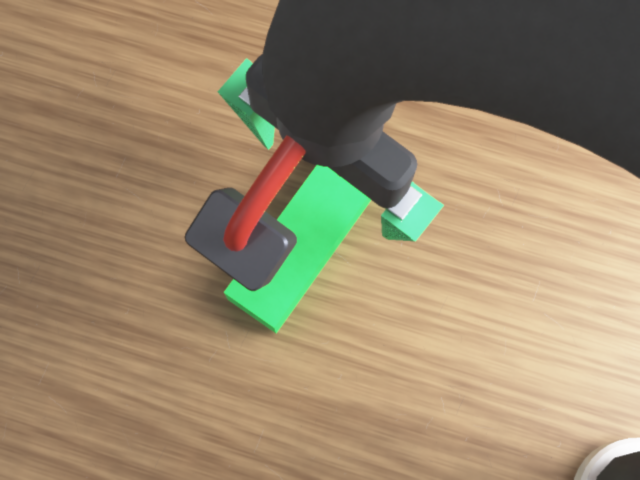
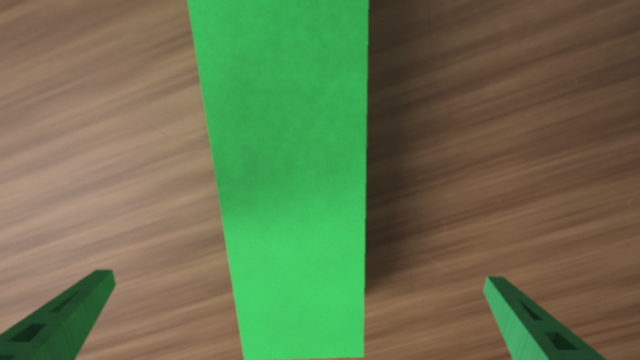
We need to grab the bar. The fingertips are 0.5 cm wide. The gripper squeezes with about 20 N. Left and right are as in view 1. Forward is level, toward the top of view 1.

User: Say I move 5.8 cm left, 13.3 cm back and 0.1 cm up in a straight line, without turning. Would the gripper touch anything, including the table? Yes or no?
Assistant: No
